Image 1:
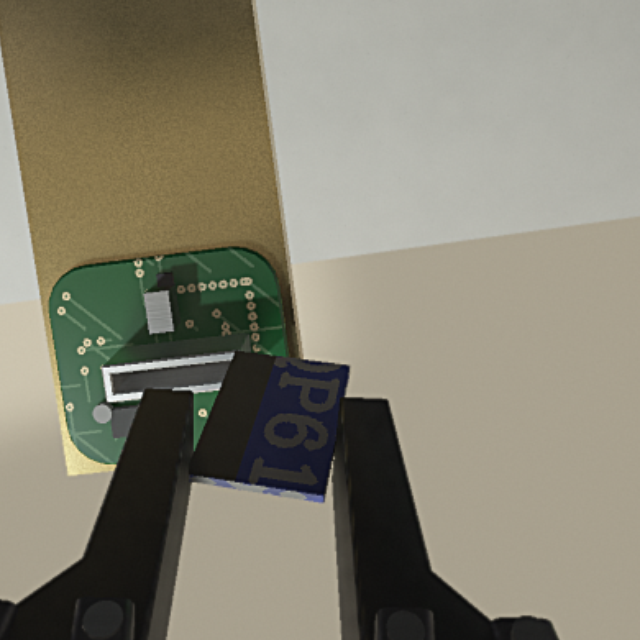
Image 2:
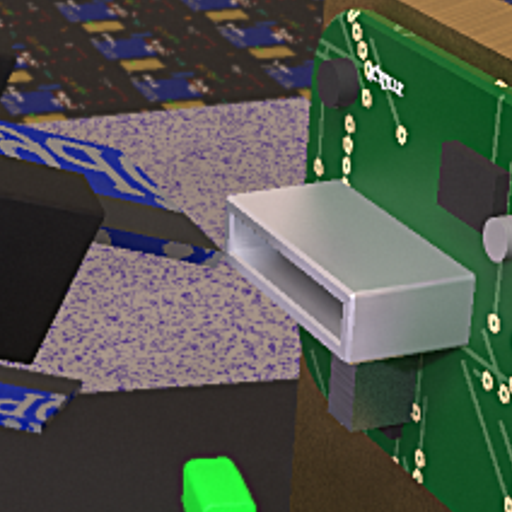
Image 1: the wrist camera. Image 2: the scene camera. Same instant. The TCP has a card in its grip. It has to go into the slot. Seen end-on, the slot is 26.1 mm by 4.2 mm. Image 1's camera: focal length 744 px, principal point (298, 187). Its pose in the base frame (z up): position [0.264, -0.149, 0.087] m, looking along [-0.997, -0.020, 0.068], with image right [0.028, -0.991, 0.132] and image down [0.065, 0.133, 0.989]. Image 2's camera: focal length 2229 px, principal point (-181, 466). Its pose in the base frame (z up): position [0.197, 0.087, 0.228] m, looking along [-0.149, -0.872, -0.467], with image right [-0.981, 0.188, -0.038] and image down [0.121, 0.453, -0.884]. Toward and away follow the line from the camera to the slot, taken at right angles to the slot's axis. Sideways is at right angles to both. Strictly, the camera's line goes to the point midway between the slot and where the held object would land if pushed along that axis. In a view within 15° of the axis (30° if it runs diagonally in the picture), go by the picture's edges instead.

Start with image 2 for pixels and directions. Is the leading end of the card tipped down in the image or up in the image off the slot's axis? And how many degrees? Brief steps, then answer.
Leading end at (167, 207)
10 mm back along its center line: (102, 192)
If it were straight, that would be at (87, 218)
The difference has a component of 23.1 px up in the image
At about 8.75 px/mm, that's 23.1 / 8.75 = 2.6 mm
Its tail end leans asin(2.6 / 10) = 15° that way, so its leading end points down in the image
Answer: 15° down
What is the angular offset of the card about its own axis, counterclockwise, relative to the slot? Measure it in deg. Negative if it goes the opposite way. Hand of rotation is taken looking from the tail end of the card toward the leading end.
-10
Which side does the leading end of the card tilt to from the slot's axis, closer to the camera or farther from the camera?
Farther
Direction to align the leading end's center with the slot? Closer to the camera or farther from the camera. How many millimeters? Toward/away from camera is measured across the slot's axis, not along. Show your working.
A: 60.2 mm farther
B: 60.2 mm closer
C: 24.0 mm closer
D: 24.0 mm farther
Image 2: leading end at (167, 207), slot at (282, 276)
Image 1: leading end at (292, 360), slot at (172, 377)
Let g be the gap along the axis, d the offset away from image 2's camera, and s the offset downward in image 2
s ≈ -9.5 mm
In image 2 it looks 11.9 mm out along the axis: 0.91 g + 0.42 d + 0.01 s = 11.9
In image 1 it looks -15.8 mm out along the axis: 0.38 g - 0.84 d - 0.38 s = -15.8
Solving: g = 2.1 mm, d = 24.0 mm
Answer: C
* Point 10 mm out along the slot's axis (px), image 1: (161, 393)
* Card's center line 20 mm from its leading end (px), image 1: (269, 434)
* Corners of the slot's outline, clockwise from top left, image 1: (111, 374), (232, 360), (235, 379), (113, 393)
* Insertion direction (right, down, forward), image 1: [0.05, -0.08, 1.00]
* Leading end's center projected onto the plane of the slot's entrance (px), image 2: (184, 205)
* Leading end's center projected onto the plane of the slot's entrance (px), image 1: (293, 357)
